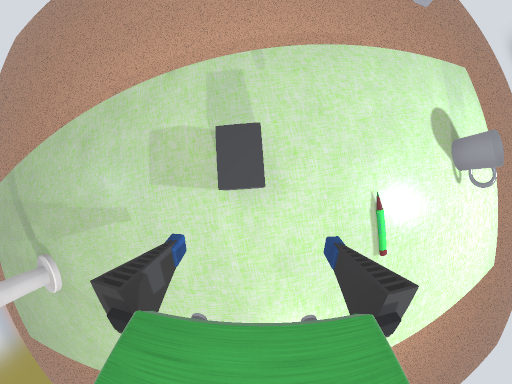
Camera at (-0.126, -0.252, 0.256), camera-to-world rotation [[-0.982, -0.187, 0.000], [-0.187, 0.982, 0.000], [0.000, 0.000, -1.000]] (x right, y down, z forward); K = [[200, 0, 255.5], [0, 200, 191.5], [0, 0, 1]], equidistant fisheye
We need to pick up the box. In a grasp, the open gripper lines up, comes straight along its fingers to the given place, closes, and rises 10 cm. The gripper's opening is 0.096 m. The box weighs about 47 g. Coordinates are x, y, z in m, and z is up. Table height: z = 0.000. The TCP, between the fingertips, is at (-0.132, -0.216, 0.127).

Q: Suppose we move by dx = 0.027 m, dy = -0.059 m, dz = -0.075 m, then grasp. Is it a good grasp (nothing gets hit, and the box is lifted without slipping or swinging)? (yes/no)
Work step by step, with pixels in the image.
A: Open fingertips: (196, 165) and (287, 166)
Their height above the table: 0.052 m
Way in: clear.
The fingers overlap it by 0.012 m from their tips.
Width at the pads: 0.047 m
Once gripped, the pads press on it about 5° from head-on.
Weight: about 47 g
Center of mass: (241, 160)
The pads can hold that.
Answer: yes

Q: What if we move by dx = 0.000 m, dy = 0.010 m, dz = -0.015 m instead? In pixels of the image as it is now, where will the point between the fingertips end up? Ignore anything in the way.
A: (252, 253)

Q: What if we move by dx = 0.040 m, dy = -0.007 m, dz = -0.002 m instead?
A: (199, 224)
